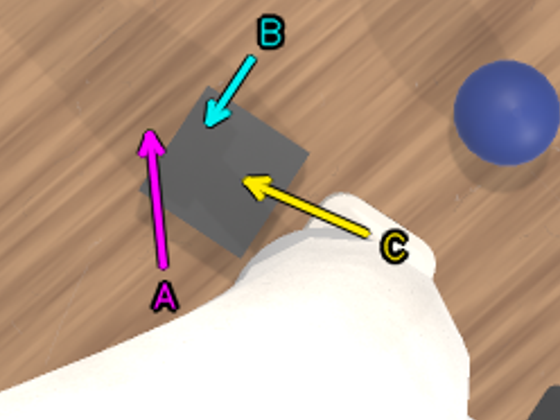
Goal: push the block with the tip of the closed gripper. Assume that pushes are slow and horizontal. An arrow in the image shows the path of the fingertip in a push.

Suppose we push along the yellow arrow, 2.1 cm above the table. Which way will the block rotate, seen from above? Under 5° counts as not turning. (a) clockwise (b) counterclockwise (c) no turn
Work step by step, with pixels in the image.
The push goes from [365, 233] to [247, 181].
In the image, it goes mostly left.
The center of mass is at [225, 170].
The push's line passes through the center of mass.
Pushing left, through the center of mass, slides it with almost no turn.
Answer: c
